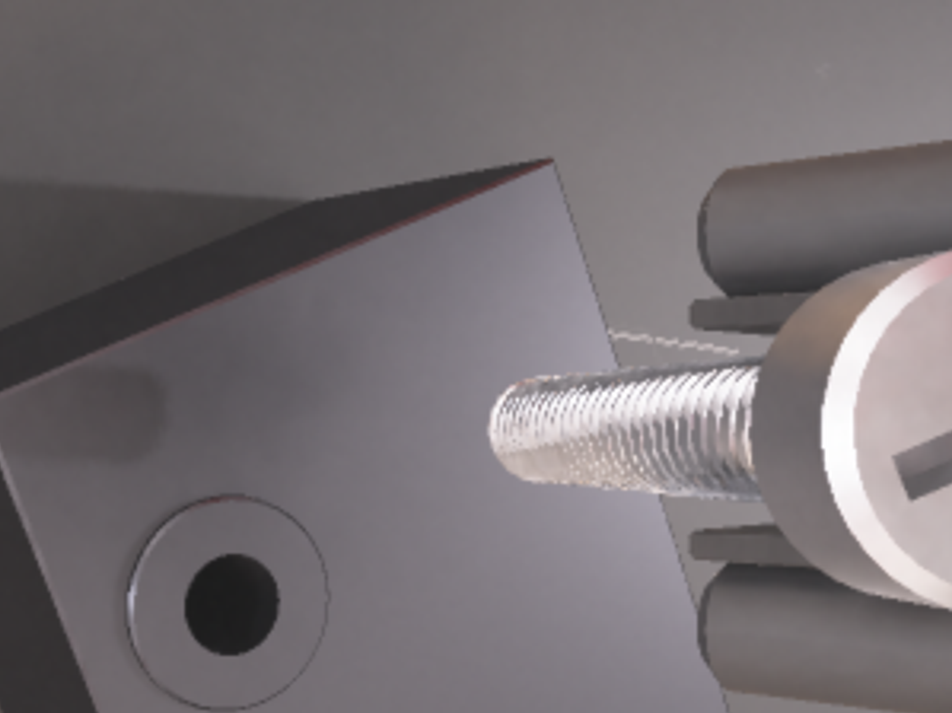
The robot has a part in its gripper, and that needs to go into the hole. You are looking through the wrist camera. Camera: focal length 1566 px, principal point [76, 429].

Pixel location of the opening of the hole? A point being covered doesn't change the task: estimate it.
[232, 604]
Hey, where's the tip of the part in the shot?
[537, 429]
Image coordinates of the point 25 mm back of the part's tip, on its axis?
[652, 429]
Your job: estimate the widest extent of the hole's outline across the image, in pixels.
103
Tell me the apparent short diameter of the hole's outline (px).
93
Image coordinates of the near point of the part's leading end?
[488, 418]
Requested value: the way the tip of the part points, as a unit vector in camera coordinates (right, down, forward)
[-0.06, 0.00, 1.00]
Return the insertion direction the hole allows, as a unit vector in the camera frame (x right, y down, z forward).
[-0.30, -0.06, 0.95]
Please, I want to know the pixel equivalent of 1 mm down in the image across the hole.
9.7
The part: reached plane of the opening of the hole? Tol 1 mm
no
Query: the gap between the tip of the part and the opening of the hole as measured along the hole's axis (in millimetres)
21.1
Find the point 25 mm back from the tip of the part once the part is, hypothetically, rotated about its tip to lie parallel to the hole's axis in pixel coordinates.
[724, 448]
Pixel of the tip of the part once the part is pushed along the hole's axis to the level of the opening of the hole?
[421, 418]
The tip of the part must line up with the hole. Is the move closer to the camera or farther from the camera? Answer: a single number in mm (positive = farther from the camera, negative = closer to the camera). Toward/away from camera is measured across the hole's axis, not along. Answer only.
-16.6
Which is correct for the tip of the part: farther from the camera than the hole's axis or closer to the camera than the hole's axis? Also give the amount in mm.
16.6 mm farther
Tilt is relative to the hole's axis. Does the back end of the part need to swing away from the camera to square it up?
Yes
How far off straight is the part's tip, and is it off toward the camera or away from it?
15°, away from the camera
